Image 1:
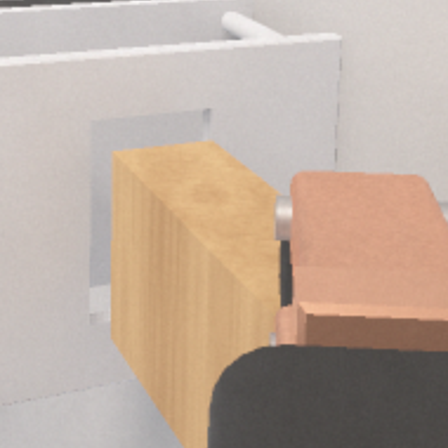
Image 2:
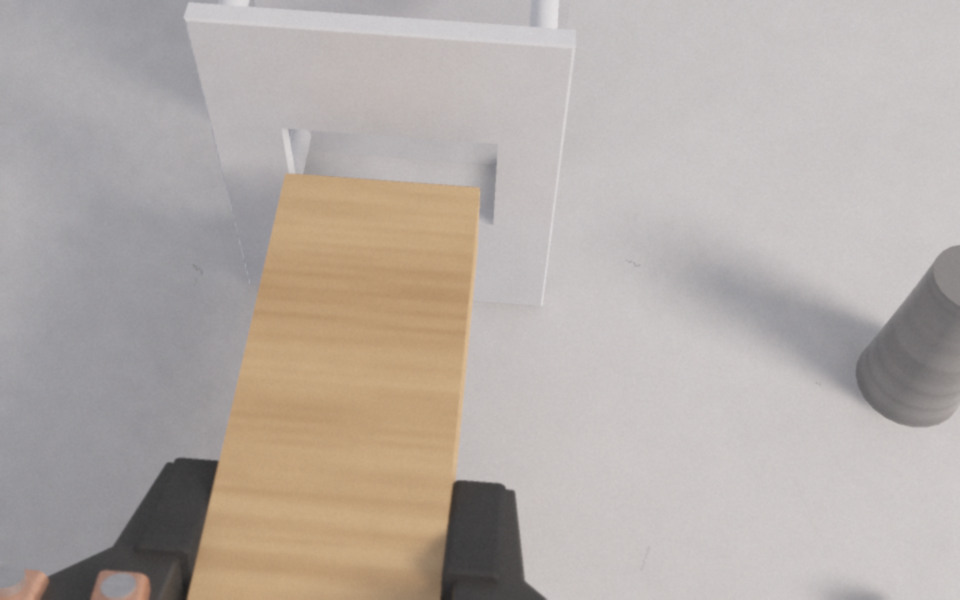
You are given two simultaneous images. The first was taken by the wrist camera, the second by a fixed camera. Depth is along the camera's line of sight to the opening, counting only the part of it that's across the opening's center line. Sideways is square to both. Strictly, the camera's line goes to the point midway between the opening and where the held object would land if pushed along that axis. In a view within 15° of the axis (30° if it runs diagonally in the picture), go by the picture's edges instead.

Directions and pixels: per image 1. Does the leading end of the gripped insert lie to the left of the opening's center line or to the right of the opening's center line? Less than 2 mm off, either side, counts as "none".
none

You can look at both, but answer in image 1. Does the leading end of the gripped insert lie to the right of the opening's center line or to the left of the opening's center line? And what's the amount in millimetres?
1.4 mm left

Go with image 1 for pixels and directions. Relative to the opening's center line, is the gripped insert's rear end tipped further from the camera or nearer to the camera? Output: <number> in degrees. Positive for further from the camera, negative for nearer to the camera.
0
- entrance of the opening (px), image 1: (150, 216)
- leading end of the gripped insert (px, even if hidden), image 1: (159, 236)
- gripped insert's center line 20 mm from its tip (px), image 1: (201, 283)
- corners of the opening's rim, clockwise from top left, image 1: (90, 120), (211, 108), (206, 304), (89, 324)
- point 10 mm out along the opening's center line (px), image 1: (169, 236)
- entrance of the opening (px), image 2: (391, 178)
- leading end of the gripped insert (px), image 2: (385, 209)
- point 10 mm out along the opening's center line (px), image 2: (385, 218)
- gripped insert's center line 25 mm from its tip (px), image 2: (368, 318)
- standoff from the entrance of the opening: 9.2 mm
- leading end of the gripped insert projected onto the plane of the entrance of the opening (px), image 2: (391, 172)
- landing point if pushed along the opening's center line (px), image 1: (142, 217)
